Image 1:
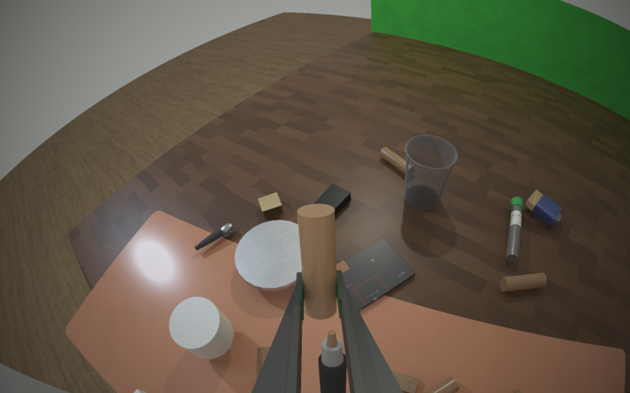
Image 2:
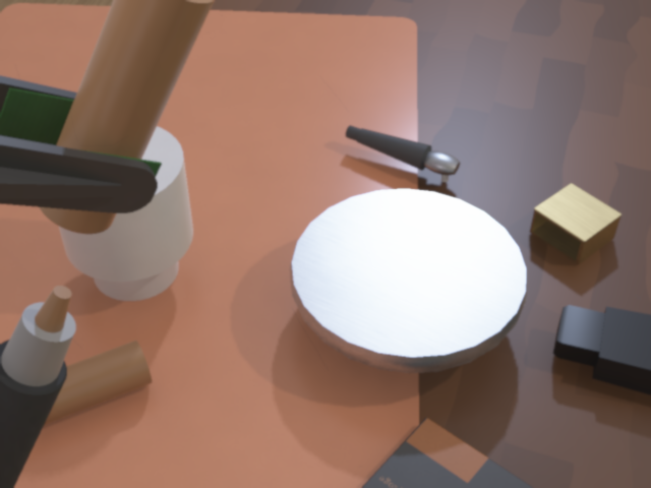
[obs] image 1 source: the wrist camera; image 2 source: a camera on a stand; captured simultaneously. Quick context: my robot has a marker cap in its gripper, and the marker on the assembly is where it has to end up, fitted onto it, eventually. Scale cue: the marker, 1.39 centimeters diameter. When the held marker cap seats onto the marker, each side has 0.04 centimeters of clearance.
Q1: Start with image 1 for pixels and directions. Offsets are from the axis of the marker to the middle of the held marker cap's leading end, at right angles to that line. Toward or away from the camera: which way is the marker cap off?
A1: Toward the camera
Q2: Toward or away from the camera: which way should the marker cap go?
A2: Away from the camera
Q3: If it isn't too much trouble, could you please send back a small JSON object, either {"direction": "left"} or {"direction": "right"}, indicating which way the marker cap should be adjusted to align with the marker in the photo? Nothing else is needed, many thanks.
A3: {"direction": "right"}
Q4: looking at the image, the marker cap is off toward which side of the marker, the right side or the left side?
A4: the left side
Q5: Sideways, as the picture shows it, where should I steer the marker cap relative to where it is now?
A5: Further right
